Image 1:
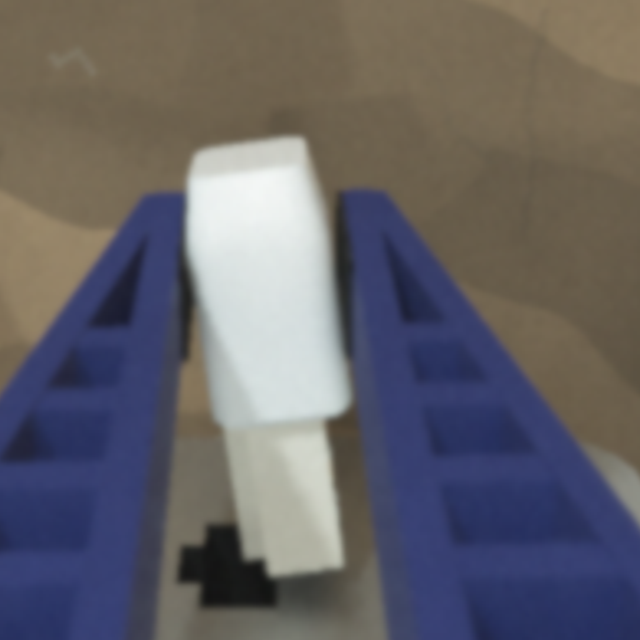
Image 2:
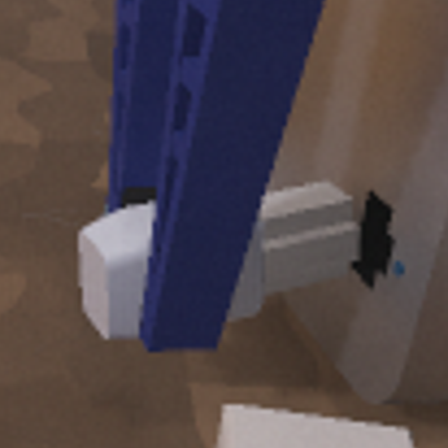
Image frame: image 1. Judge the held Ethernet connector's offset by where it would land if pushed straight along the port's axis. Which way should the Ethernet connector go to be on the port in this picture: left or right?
left

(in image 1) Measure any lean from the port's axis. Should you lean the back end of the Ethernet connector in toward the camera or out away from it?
toward

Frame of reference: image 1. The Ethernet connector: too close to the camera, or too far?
Too far

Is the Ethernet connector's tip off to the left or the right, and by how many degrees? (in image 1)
The right, 7°
